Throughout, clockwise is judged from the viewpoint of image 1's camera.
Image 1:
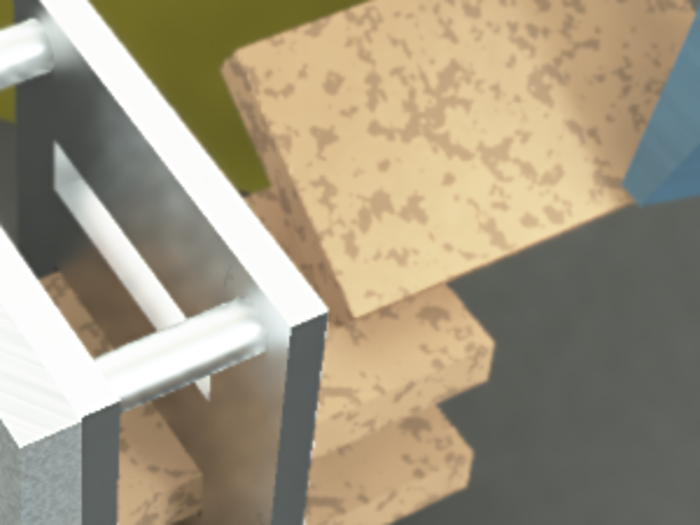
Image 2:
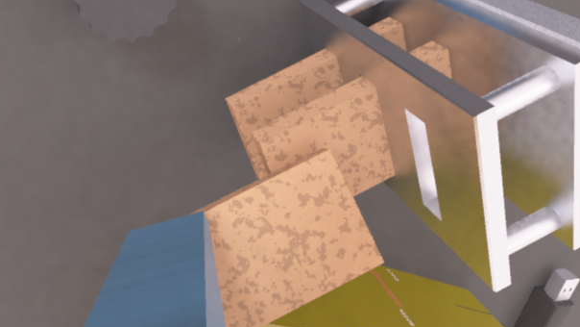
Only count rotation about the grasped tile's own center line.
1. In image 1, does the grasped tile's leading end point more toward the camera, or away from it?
Toward
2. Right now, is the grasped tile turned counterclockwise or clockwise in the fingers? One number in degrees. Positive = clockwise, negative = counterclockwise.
31
